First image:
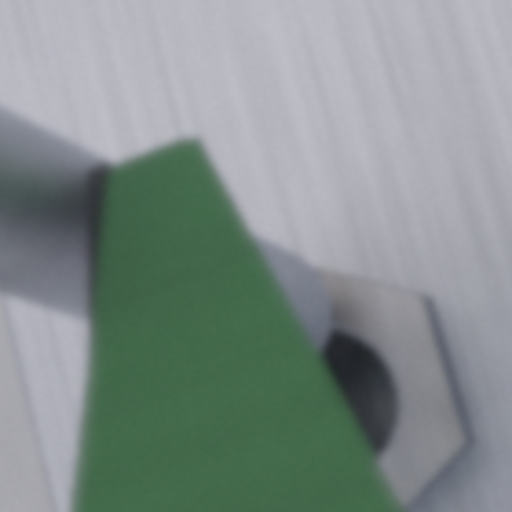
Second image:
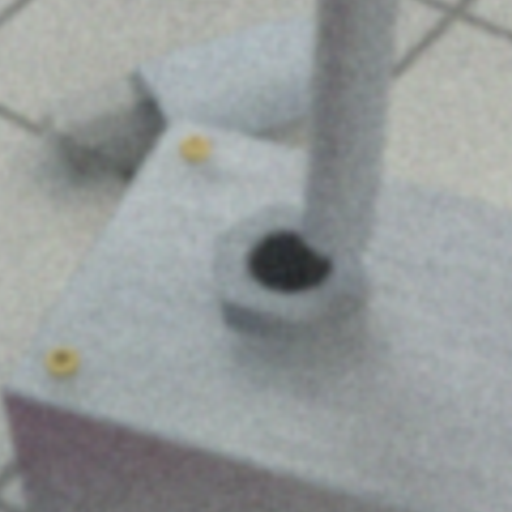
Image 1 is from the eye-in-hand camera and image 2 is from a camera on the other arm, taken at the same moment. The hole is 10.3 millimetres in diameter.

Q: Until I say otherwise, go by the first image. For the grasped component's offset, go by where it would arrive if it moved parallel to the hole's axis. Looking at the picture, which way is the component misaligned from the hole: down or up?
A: Up
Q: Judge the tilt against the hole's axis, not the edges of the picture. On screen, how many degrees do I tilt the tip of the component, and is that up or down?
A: 4.4°, up
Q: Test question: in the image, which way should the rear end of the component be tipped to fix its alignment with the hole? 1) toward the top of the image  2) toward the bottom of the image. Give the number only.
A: 2
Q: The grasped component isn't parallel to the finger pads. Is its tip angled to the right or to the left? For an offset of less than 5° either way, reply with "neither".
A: neither
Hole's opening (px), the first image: (322, 402)
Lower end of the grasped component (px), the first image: (268, 313)
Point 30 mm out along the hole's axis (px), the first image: (213, 401)
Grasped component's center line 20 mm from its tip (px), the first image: (184, 278)
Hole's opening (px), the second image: (290, 260)
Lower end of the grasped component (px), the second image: (338, 230)
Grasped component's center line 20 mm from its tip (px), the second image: (348, 107)
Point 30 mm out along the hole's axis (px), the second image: (280, 72)
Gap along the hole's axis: 7.1 mm
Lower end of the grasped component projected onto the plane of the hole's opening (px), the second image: (339, 271)
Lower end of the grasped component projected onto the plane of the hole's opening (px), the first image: (292, 316)
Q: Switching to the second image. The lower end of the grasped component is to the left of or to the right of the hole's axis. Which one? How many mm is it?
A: 5.8 mm right
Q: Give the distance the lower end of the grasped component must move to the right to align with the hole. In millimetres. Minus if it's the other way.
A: -5.8
